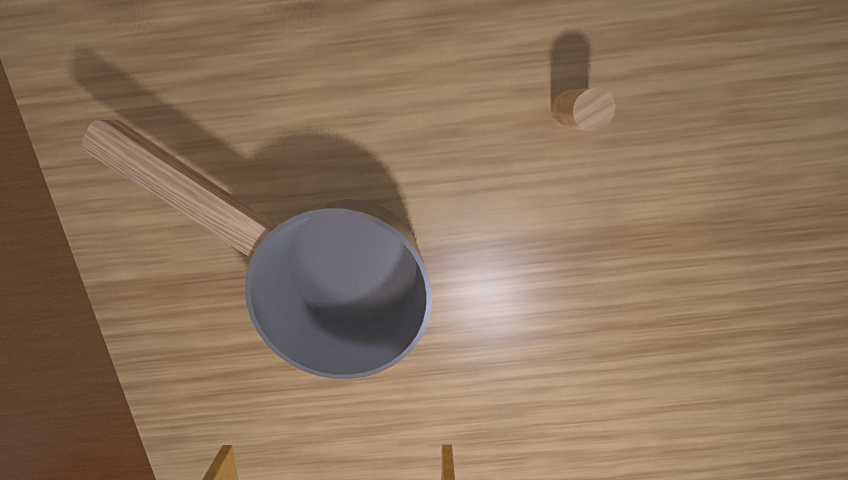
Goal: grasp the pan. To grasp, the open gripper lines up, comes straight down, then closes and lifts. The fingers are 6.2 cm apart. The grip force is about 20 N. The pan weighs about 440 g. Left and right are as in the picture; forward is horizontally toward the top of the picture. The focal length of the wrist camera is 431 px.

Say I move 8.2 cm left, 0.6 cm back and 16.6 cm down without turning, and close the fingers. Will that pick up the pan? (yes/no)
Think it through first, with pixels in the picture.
Open fingertips: [218, 279] and [309, 280]
Their height above the table: 3.9 cm
Way in: clear.
The fingers overlap it by 2.1 cm from their tips.
Width at the pads: 0.7 cm
Once gripped, the pads press on it head-on.
Weight: about 440 g
Center of mass: [338, 271], 4.9 cm horizontally from the middle of where it's gripped
The pads can hold that.
Answer: yes
